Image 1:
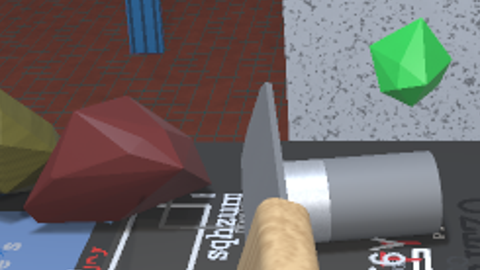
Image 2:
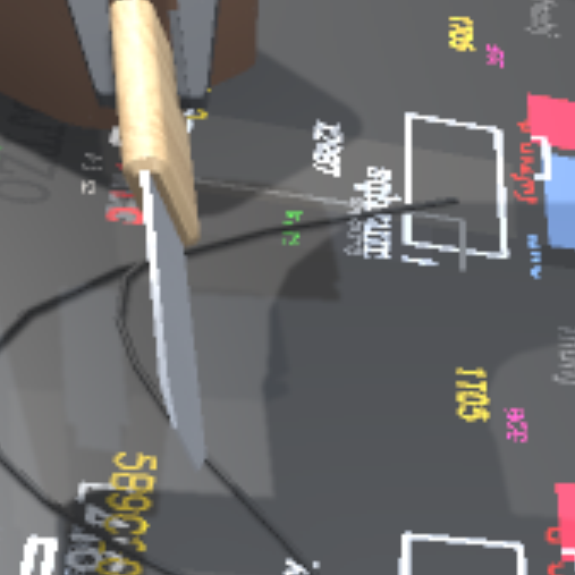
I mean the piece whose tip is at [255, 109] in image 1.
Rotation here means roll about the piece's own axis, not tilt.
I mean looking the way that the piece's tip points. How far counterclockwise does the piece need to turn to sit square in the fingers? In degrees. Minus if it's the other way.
+14
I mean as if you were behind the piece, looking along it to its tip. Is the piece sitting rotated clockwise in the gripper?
yes
